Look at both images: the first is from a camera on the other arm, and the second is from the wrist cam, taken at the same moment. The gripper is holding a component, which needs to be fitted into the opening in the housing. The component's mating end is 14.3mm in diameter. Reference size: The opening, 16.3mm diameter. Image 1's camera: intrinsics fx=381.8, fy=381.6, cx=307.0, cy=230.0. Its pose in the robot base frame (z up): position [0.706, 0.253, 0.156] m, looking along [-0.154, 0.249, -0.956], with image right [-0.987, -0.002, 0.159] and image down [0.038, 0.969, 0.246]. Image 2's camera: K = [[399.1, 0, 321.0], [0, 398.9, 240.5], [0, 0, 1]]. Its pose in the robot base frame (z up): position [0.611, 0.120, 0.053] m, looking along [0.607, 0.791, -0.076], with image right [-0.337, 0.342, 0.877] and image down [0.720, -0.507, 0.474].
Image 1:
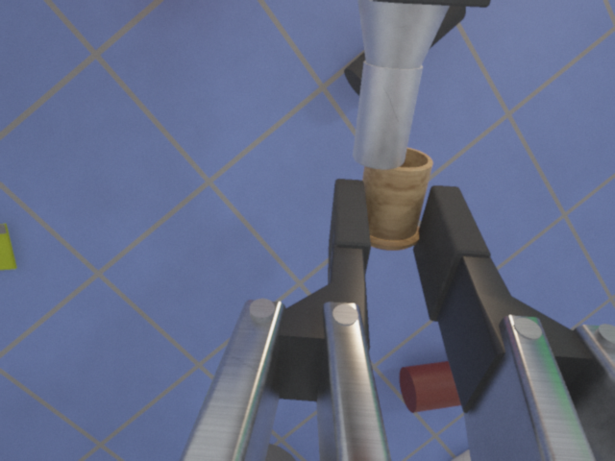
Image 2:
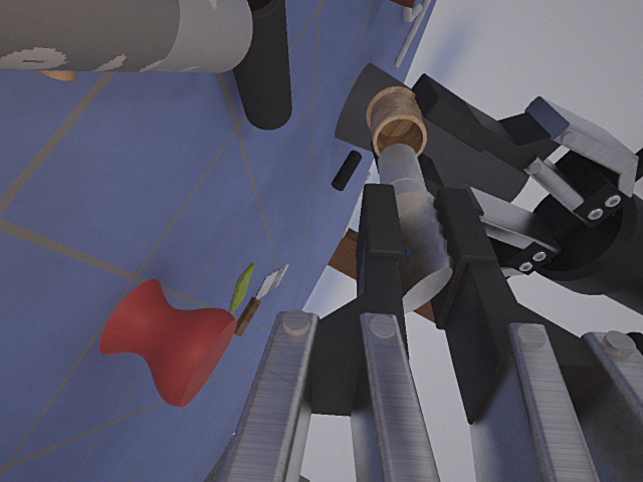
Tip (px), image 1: (377, 159)
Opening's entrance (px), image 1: (399, 156)
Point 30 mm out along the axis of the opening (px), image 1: (421, 40)
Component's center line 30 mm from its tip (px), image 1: (396, 40)
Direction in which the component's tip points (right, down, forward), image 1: [-0.05, 0.84, 0.53]
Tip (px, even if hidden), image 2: (397, 160)
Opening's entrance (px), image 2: (399, 140)
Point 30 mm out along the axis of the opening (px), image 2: (409, 184)
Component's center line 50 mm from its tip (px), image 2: (414, 248)
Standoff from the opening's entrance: 0.1 mm
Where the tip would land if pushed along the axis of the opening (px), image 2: (397, 160)
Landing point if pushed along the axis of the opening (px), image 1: (377, 160)

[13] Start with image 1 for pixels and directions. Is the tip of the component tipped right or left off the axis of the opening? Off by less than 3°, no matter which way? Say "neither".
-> neither

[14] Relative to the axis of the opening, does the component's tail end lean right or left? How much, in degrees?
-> 0°

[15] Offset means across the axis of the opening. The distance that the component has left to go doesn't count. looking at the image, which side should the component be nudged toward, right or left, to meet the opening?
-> right

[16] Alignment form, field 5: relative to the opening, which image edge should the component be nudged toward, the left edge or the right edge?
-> Right edge

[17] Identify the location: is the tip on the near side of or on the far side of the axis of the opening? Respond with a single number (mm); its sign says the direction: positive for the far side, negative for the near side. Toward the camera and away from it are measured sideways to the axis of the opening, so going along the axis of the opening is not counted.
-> -5.1

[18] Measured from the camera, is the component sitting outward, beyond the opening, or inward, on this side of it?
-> Inward

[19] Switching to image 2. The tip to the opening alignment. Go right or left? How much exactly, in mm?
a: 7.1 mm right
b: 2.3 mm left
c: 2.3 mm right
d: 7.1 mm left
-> c

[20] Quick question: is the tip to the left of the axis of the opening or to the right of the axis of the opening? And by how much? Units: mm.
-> Left, 2.3 mm
